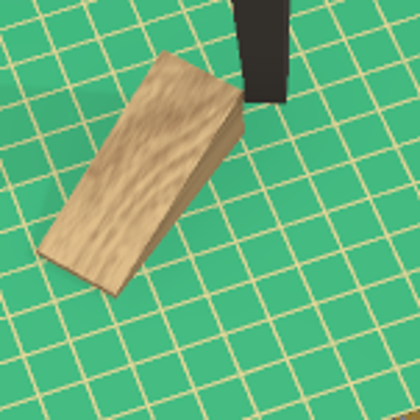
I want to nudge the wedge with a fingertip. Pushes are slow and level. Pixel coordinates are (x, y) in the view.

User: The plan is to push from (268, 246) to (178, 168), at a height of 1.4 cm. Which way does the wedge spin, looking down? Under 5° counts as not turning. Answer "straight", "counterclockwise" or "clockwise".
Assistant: straight
